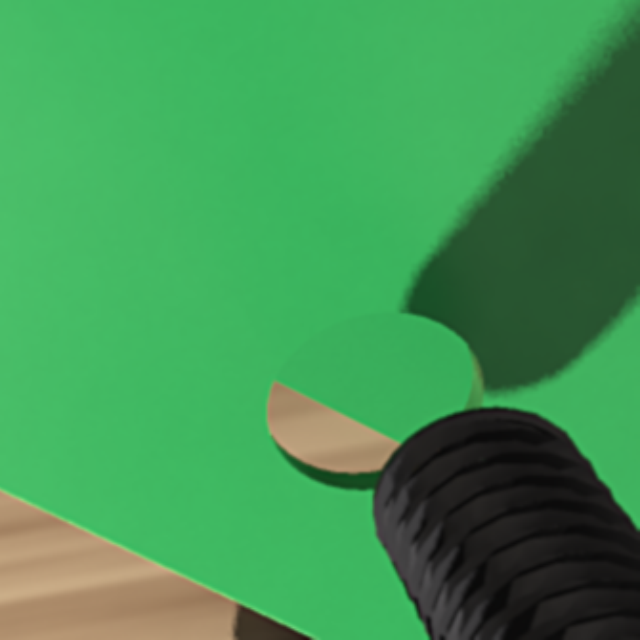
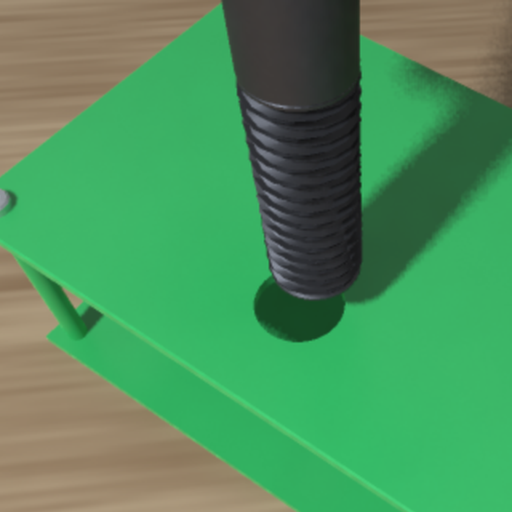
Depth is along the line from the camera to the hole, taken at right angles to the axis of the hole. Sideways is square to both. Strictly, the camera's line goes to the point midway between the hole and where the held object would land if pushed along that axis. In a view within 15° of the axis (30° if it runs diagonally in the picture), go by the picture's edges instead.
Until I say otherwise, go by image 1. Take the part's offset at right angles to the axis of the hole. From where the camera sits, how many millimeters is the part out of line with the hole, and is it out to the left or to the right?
3.3 mm, to the right
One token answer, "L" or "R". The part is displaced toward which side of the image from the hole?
R
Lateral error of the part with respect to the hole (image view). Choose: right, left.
Right
